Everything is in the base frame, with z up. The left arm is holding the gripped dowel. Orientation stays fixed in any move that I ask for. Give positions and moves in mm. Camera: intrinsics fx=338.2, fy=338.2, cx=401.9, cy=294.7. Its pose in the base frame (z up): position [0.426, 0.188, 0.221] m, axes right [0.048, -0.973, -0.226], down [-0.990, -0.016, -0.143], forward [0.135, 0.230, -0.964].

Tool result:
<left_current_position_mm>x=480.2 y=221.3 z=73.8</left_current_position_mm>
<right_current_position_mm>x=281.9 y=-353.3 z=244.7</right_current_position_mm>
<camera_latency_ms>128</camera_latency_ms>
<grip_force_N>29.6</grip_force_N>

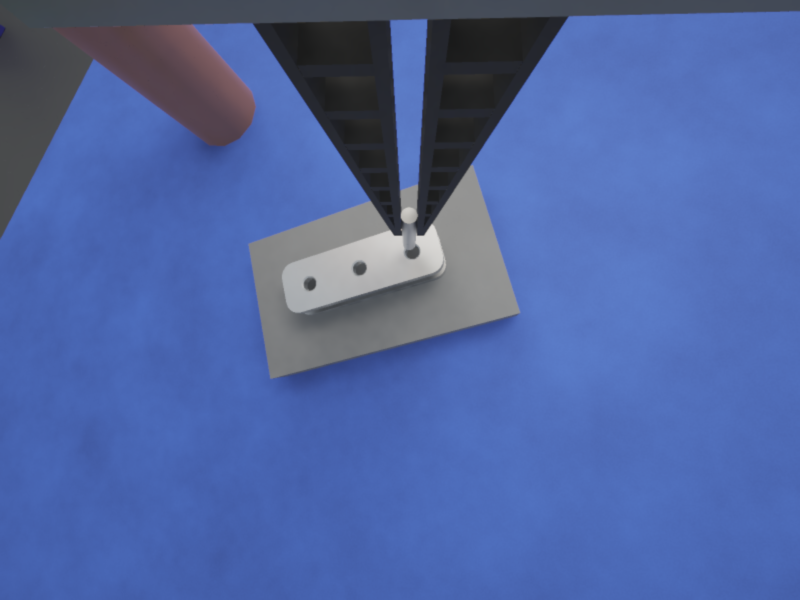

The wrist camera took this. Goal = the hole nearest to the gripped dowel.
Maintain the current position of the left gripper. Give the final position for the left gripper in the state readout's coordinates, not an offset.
x=480.2 y=221.3 z=73.8
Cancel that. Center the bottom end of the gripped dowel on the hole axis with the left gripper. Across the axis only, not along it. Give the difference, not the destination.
x=-2.0 y=0.0 z=0.0
